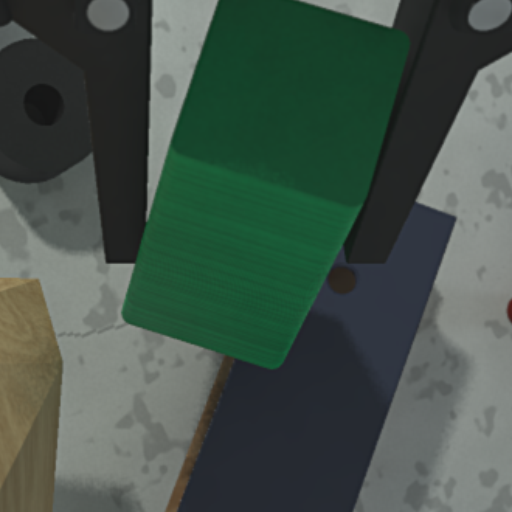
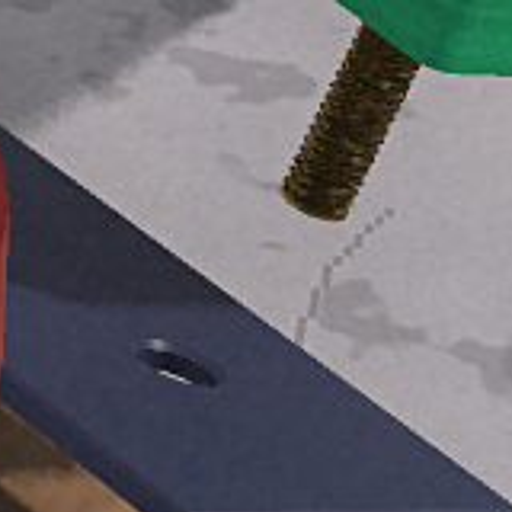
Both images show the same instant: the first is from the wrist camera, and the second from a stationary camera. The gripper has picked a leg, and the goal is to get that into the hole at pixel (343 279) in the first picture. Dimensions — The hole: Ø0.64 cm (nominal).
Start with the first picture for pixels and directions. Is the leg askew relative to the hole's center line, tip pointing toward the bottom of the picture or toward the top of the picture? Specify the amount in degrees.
4° down

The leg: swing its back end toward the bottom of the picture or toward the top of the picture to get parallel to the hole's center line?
Down

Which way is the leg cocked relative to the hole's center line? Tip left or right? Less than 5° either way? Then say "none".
none

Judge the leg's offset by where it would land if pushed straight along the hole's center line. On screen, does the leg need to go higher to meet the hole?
Yes

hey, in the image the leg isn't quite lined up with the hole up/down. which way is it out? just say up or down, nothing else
down
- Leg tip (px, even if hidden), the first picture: (212, 297)
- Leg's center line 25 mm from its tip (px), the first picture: (225, 261)
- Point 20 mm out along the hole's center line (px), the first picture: (367, 257)
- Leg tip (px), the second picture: (311, 204)
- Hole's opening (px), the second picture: (179, 362)
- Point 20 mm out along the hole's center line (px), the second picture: (276, 120)
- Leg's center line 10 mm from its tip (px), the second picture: (365, 95)
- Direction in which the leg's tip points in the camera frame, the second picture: [-0.34, 0.80, 0.50]
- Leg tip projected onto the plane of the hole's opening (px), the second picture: (284, 272)
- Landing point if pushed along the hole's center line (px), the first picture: (209, 302)
